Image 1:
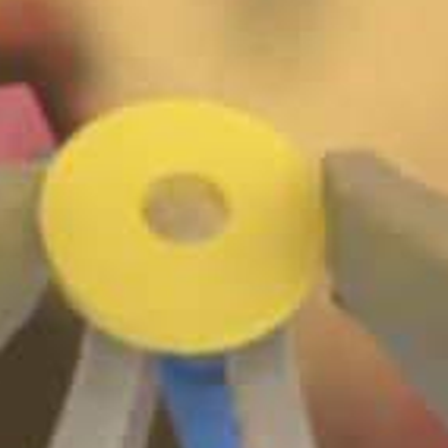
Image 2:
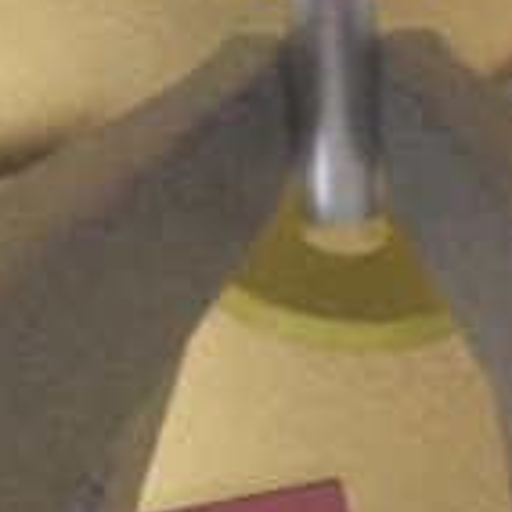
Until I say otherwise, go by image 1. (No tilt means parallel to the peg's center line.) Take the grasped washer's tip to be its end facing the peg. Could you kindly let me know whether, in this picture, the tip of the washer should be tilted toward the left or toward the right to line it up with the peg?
The tip should be tilted toward the right.
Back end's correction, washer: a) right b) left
b
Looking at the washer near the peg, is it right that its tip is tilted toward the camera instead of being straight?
Yes
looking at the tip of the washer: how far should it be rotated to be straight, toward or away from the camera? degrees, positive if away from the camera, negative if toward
+3.0°
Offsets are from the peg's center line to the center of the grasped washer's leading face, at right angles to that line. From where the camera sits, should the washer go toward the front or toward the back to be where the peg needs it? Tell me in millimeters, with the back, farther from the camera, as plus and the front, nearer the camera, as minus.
-2 mm
